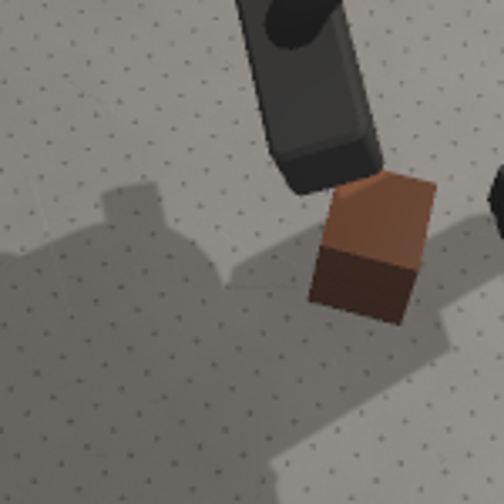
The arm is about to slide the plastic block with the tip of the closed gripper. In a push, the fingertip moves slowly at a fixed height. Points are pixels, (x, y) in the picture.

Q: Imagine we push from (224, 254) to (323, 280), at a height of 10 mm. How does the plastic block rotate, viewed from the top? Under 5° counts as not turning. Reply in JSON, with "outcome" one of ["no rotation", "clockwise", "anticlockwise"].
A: {"outcome": "anticlockwise"}
